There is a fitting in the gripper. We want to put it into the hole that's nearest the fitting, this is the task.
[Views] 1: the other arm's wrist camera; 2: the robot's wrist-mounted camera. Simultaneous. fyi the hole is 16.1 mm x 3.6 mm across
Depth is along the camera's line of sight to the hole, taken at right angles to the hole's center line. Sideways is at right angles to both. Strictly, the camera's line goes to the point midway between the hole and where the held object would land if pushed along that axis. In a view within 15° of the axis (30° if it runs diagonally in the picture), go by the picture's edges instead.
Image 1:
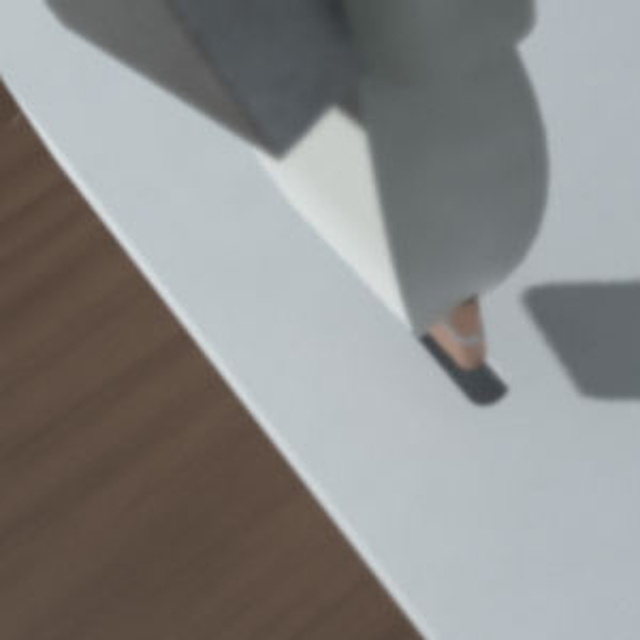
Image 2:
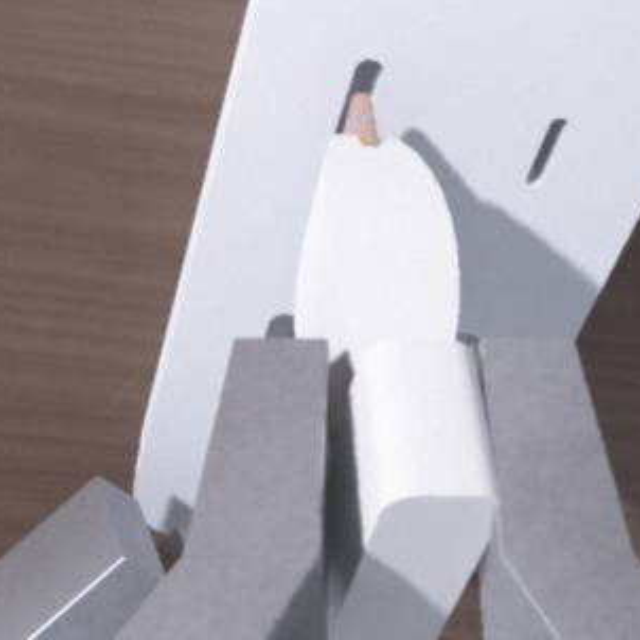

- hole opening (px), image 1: [445, 338]
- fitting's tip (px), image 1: [424, 307]
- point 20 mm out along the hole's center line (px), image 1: [374, 181]
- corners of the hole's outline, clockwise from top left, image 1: [375, 289], [411, 266], [516, 388], [479, 413]
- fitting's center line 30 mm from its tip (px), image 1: [368, 50]
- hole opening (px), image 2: [355, 113]
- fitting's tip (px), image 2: [351, 136]
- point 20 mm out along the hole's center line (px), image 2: [359, 214]
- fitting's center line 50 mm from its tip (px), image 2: [400, 509]
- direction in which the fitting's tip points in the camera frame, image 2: [-0.11, -0.68, 0.73]
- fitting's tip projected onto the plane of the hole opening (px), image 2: [350, 113]
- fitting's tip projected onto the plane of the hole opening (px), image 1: [440, 343]
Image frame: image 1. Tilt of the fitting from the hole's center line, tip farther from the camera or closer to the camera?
farther
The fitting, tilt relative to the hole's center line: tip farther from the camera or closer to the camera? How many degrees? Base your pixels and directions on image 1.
farther, 5°
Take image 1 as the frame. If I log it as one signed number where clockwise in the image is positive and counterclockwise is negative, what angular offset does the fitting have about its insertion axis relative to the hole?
-4°
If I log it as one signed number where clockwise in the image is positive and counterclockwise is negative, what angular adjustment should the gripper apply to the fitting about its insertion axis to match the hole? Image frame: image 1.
4°
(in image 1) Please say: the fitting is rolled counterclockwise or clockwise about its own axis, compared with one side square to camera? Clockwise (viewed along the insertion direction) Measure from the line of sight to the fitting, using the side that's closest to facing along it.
counterclockwise
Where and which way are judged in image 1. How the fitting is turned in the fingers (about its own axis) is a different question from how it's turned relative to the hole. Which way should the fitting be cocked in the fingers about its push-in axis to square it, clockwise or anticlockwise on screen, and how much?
anticlockwise, 12°
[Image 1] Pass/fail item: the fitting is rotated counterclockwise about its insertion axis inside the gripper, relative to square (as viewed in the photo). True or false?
False
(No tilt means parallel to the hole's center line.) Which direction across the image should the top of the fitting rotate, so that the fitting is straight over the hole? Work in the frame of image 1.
Left
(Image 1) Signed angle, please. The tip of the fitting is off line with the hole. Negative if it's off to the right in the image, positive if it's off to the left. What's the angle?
7°
